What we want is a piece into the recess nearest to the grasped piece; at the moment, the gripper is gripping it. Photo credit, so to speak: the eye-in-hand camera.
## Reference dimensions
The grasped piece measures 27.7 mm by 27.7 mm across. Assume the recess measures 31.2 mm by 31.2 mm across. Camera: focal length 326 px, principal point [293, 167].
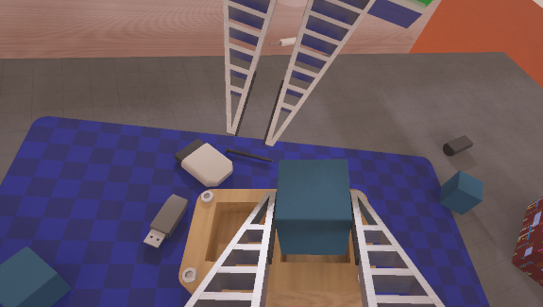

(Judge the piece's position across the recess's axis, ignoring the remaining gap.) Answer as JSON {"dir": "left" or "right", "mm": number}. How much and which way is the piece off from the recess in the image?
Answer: {"dir": "left", "mm": 0.8}

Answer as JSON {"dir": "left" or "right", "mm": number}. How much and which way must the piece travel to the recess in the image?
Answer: {"dir": "right", "mm": 0.8}

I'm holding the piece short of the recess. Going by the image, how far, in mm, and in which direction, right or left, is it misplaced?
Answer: 0.8 mm, left
